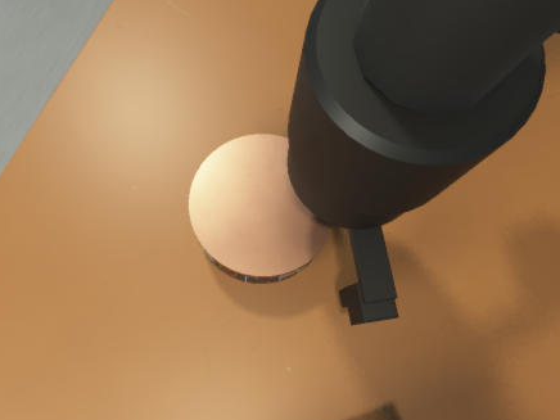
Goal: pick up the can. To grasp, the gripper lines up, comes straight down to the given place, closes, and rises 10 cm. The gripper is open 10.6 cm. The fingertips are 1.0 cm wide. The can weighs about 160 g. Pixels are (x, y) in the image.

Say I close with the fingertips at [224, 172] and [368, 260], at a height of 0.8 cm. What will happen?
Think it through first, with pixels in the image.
Way in: a finger hits the can at [217, 162].
Answer: A finger hits the can on the way in.
